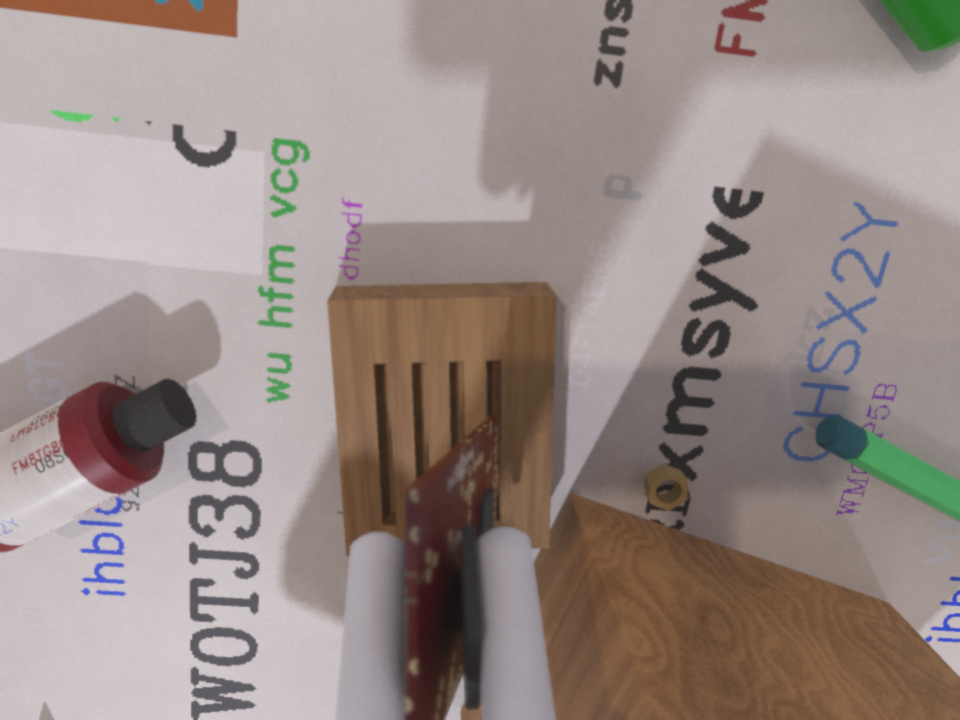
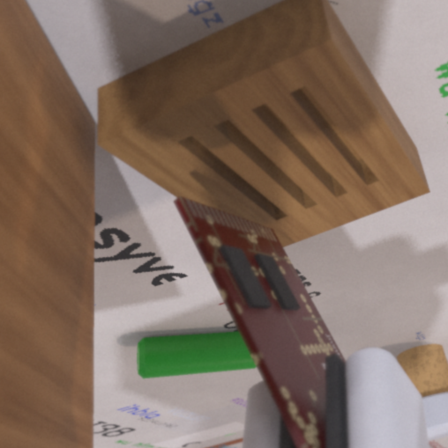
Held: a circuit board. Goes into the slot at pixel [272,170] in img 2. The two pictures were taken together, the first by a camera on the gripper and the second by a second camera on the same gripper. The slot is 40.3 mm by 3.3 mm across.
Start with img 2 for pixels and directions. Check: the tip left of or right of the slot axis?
left
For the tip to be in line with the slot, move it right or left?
right
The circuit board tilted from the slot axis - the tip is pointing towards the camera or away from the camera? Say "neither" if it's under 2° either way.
towards
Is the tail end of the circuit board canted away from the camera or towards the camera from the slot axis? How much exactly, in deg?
8° away
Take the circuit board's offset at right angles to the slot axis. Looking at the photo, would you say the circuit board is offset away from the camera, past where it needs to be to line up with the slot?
No
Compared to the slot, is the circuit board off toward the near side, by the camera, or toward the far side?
Toward the near side, 4 mm.
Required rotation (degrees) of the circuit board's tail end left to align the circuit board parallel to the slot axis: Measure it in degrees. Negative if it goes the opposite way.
19
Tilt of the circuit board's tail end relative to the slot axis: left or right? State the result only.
right
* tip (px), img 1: (492, 505)
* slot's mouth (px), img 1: (457, 445)
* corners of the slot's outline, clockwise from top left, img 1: (448, 361), (463, 361), (465, 522), (452, 523)
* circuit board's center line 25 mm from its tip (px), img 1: (470, 541)
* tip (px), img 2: (229, 216)
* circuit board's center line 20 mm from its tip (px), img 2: (275, 302)
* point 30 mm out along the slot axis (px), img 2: (292, 297)
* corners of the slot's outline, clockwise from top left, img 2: (213, 126), (228, 119), (317, 204), (305, 209)
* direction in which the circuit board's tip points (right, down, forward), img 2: [-0.50, -0.82, 0.29]
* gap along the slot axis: 13 mm
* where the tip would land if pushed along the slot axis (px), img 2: (223, 164)
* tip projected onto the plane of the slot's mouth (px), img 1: (488, 476)
